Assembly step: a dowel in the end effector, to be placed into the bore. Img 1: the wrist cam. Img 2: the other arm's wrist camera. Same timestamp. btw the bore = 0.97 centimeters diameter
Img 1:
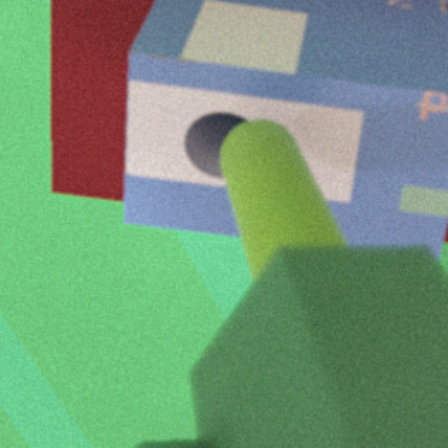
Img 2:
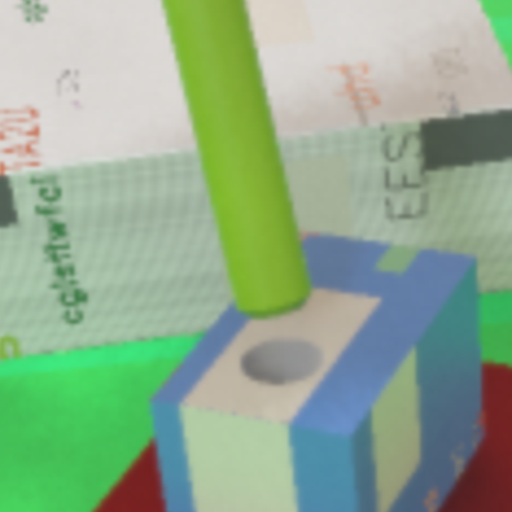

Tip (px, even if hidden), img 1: [258, 152]
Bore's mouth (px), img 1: [224, 146]
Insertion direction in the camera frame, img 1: [0.00, -0.45, 0.89]
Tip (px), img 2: [277, 310]
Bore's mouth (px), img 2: [282, 360]
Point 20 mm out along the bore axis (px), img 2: [265, 202]
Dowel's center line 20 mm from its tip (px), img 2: [235, 135]
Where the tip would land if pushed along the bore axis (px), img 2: [280, 338]
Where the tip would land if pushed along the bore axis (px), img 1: [262, 135]
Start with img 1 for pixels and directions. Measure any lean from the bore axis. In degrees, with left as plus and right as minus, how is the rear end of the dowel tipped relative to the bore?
-11°
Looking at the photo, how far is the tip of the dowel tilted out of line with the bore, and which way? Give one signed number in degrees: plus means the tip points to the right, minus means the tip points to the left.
-11°
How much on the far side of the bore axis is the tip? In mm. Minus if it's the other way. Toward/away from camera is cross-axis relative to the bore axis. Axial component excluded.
-2.8
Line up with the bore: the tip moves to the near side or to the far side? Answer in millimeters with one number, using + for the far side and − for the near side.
2.8
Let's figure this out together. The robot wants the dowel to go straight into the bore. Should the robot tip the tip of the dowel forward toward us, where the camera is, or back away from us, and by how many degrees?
Forward toward us, 17 degrees.
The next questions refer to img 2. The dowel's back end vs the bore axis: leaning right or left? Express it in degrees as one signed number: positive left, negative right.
7
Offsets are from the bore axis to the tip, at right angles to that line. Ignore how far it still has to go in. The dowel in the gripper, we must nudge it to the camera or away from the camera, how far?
To the camera, 4.9 mm.
